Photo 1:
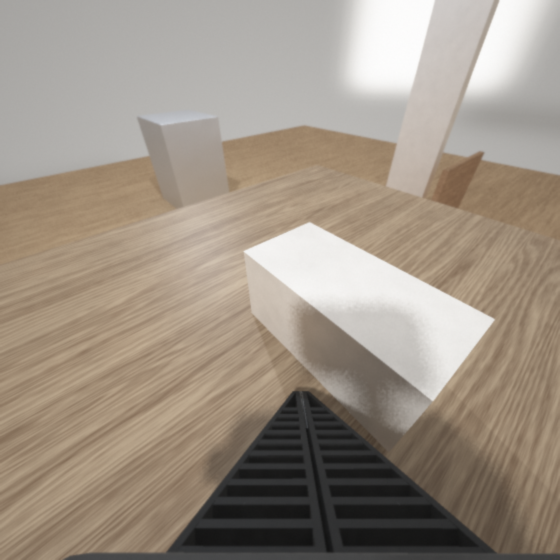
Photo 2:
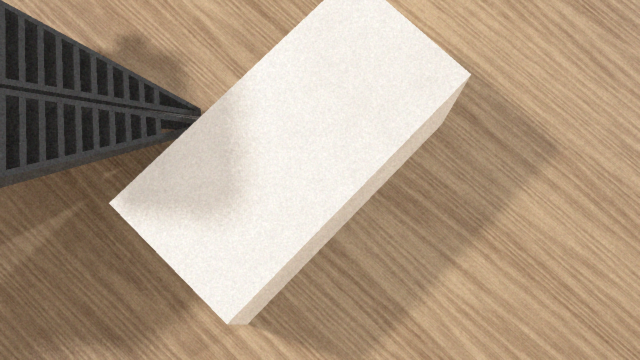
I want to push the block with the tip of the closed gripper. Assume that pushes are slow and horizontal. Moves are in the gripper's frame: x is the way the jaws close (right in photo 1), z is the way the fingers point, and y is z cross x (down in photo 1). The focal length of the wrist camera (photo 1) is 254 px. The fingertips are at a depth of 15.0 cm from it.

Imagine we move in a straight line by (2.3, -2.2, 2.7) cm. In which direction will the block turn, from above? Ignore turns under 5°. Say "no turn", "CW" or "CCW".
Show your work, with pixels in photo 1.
The push goes from (300, 398) to (330, 347).
In photo 1, it goes mostly up.
The center of mass is at (341, 315). Projected to the push's height, it's at (336, 336).
The push's line passes through the center of mass.
Pushing up, through the center of mass, slides it with almost no turn.
Answer: no turn

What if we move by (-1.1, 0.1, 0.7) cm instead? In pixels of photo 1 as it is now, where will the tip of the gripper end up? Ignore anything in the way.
(282, 395)

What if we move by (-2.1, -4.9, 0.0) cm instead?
(264, 316)
